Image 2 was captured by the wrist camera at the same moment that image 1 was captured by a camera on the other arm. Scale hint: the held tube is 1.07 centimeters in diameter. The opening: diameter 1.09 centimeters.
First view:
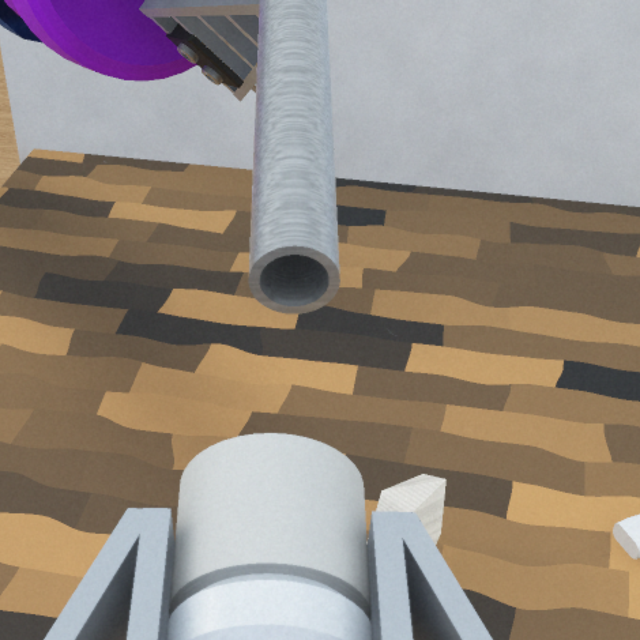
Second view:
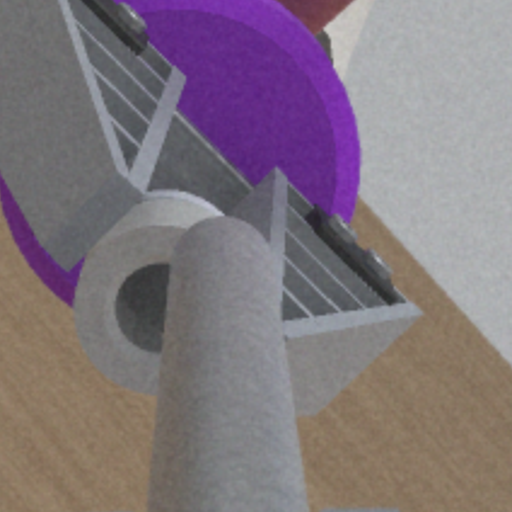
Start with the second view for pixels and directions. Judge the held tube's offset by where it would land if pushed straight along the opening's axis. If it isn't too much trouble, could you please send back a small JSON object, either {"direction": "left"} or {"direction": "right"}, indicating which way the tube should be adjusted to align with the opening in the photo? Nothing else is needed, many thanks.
{"direction": "left"}
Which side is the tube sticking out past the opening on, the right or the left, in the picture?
right
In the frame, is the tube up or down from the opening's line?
It's up from the line in the frame.
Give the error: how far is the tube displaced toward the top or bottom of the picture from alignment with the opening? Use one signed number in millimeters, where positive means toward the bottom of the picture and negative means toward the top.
-10 mm
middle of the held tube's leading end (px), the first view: x=294, y=281
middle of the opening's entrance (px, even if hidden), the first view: x=271, y=491
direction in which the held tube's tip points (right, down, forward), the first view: [-0.03, 0.75, -0.67]
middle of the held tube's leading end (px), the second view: x=221, y=266
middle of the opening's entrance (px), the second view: x=160, y=311
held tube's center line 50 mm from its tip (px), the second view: x=225, y=411
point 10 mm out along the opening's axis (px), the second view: x=158, y=333
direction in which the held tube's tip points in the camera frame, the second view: [0.03, -0.22, 0.97]
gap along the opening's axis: 21 mm
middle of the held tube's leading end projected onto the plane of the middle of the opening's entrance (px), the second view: x=220, y=225
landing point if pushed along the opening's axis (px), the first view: x=294, y=421
